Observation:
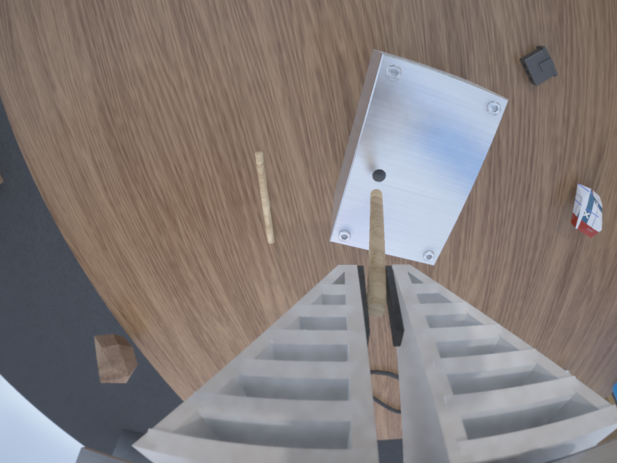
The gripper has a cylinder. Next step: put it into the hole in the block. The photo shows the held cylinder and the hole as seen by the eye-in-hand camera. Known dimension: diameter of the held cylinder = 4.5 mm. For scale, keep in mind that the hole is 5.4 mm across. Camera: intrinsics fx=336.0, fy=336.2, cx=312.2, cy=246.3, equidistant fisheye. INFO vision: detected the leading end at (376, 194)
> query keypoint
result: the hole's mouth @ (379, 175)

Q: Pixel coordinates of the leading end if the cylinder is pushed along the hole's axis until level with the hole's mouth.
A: (374, 180)
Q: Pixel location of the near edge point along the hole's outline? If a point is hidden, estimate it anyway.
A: (378, 169)
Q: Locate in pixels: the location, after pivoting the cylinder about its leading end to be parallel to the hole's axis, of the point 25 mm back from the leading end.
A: (381, 231)
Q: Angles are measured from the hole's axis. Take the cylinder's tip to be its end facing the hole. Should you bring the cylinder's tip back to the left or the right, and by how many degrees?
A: The left, 3°
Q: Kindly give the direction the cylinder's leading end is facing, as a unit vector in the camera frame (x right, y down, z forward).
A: [0.16, -0.56, 0.81]
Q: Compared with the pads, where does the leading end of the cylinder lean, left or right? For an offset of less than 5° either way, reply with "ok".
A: right
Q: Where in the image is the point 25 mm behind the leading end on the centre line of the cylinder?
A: (376, 229)
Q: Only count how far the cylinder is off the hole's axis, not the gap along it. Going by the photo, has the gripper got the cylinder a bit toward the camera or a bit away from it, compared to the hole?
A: A bit away from the camera, 2 mm.
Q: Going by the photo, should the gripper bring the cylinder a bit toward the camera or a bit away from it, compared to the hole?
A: A bit toward the camera, 2 mm.
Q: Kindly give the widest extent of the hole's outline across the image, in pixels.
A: 14
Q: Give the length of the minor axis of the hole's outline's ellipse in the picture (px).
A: 12
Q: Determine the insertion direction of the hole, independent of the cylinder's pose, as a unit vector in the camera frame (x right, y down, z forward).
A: [0.10, -0.58, 0.81]
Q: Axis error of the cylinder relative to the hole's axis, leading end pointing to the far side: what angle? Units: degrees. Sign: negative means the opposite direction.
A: +2
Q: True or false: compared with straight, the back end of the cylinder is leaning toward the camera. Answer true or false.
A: true
